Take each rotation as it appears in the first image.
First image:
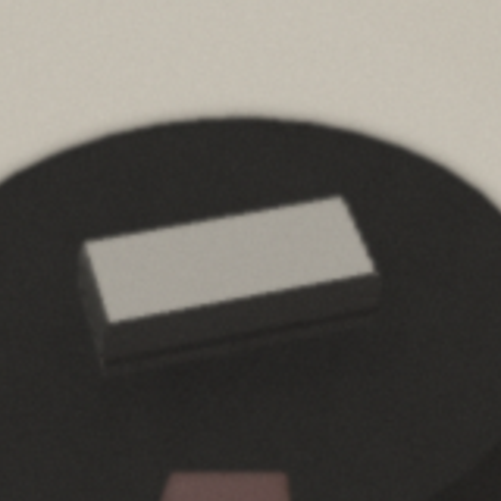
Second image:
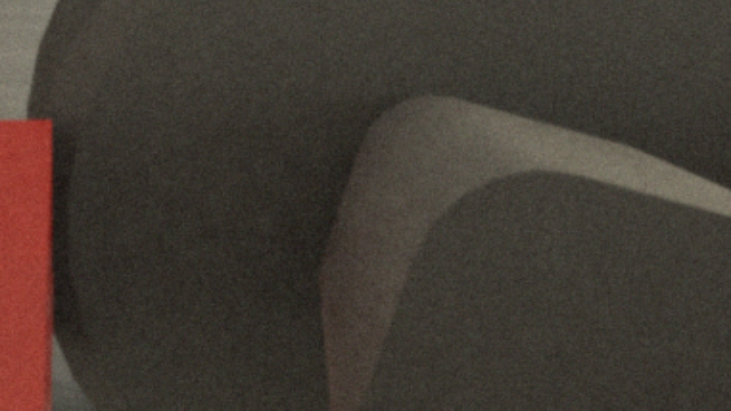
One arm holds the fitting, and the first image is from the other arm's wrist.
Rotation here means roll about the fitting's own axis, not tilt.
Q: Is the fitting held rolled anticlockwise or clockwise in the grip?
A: anticlockwise
